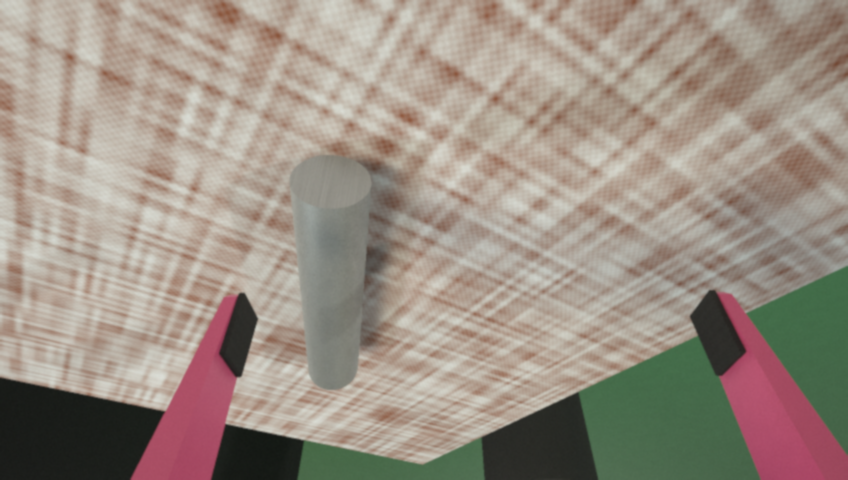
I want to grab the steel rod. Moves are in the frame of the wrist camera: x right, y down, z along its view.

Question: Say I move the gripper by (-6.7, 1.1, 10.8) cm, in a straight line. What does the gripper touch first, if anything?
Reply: The table

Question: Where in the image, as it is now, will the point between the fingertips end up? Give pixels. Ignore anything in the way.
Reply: (307, 296)
